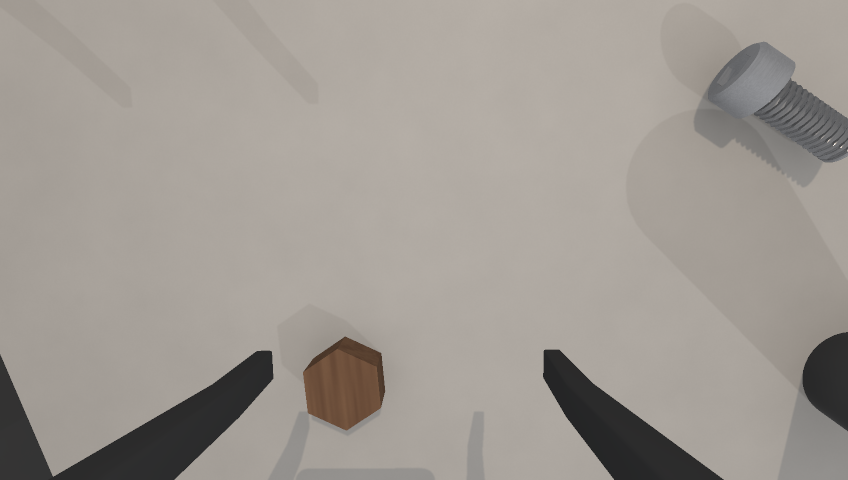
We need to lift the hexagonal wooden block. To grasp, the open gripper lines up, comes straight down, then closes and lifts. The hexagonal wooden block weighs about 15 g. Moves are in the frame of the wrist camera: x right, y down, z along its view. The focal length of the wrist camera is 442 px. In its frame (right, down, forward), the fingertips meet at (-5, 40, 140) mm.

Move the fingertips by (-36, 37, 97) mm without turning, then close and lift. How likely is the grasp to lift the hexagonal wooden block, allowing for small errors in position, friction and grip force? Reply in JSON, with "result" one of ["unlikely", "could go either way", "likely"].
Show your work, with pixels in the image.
Open fingertips: (267, 383) and (426, 383)
Their height above the table: 10 mm
Way in: clear.
The fingers overlap it by 10 mm from their tips.
Width at the pads: 38 mm
Once gripped, the pads press on it head-on.
Weight: about 15 g
Center of mass: (345, 382), 1 mm horizontally from the middle of where it's gripped
The pads can hold that.
Answer: {"result": "likely"}

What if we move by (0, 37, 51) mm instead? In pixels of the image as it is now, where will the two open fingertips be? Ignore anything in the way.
(312, 416) and (511, 416)

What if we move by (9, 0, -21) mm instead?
(280, 387) and (599, 386)

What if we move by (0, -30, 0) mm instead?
(272, 270) and (543, 267)

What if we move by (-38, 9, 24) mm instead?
(193, 370) and (422, 369)
